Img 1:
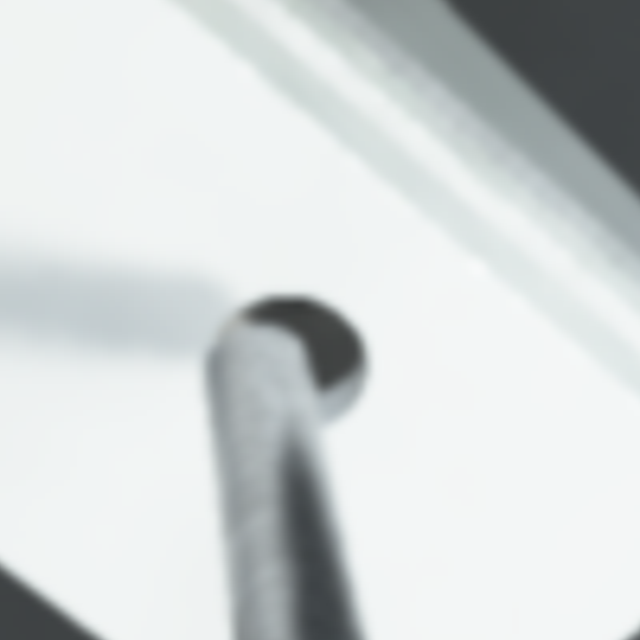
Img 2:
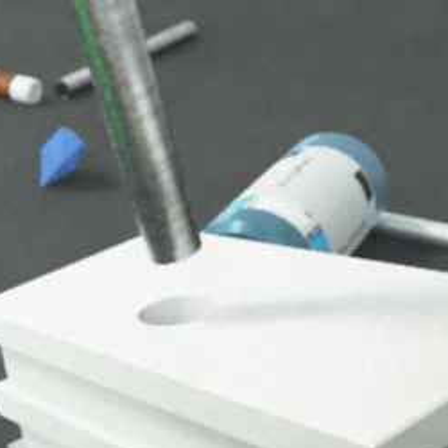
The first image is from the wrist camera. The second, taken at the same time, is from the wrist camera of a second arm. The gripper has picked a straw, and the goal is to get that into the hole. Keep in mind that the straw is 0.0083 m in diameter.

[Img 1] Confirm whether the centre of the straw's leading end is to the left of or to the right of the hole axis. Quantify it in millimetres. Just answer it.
left, 2.5 mm

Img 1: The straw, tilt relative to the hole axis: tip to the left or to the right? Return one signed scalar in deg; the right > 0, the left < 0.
-6

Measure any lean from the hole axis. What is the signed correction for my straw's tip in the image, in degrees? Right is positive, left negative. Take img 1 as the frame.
6°

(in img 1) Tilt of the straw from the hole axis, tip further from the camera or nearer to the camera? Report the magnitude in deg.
further, 8°

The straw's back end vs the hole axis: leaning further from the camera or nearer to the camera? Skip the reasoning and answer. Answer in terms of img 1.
nearer

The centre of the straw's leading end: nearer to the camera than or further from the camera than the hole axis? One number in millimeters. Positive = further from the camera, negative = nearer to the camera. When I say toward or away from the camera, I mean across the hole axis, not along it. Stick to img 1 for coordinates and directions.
-4.9

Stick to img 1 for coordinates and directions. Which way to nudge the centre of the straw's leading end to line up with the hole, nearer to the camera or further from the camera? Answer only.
further
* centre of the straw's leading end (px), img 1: (256,376)
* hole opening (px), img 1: (289,365)
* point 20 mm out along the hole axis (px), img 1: (277,495)
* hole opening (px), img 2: (176,310)
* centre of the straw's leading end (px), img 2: (175,251)
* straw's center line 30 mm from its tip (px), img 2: (115,51)
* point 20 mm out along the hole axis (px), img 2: (158,187)
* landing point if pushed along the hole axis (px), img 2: (185,321)
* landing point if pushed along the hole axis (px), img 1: (263,307)

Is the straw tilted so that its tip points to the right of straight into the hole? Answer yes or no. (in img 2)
yes

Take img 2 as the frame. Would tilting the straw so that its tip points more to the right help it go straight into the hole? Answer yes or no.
no
